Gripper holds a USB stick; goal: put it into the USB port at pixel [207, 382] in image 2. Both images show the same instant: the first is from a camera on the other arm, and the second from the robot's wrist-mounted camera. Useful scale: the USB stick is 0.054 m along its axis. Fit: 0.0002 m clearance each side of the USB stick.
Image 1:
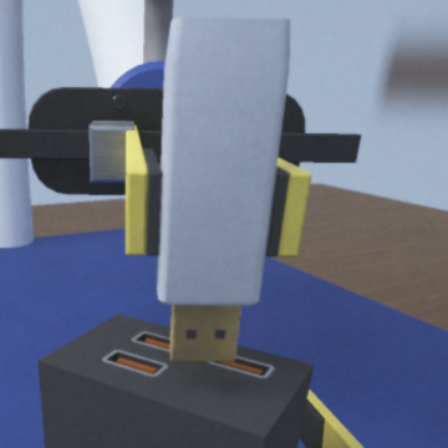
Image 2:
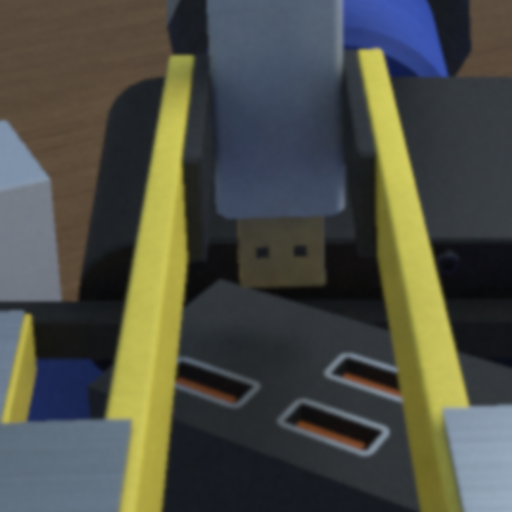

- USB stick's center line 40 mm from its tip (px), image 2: [274, 16]
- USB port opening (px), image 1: [240, 364]
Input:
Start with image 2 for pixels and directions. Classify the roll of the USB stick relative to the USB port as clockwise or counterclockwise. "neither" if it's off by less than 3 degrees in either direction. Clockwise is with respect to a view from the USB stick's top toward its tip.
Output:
counterclockwise
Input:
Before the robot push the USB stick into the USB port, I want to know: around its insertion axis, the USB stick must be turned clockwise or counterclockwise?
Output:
Clockwise
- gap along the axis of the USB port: 0.82 cm
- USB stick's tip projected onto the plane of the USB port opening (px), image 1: [198, 393]
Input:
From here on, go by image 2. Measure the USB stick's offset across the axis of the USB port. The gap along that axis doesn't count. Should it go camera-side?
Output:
Yes.
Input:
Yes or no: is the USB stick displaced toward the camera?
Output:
No
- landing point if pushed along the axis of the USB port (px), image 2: [283, 329]
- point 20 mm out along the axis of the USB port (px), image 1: [250, 277]
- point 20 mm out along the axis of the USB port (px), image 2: [200, 251]
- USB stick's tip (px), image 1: [201, 356]
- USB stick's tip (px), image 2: [282, 279]
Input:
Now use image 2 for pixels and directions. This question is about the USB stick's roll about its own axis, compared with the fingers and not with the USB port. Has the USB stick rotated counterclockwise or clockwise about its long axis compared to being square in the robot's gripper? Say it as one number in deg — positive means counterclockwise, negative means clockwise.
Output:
0
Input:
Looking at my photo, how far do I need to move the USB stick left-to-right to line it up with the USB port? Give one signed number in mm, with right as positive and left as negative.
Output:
-11.0 mm
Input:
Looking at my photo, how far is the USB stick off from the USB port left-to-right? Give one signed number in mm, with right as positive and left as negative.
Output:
+11.0 mm
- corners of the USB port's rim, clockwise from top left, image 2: [160, 378], [181, 360], [255, 386], [235, 405]
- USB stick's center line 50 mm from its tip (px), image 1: [226, 52]
